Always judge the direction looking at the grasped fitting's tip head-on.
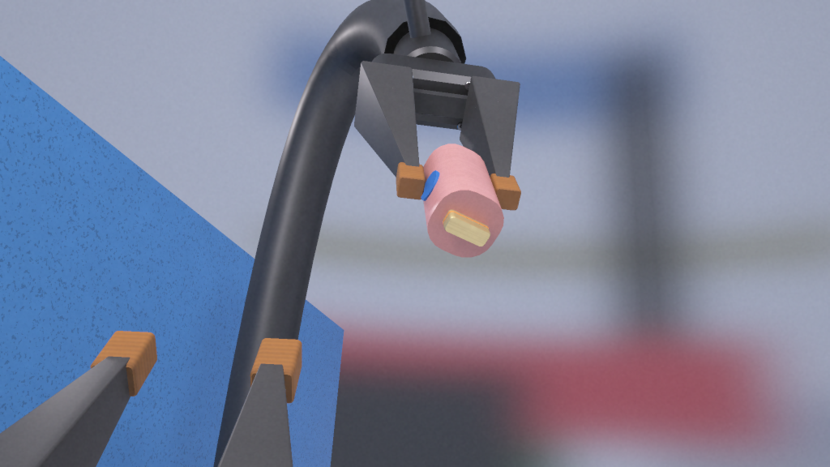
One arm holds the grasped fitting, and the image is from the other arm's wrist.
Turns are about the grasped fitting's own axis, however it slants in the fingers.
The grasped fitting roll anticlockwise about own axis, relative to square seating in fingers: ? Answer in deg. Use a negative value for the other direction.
-19.7
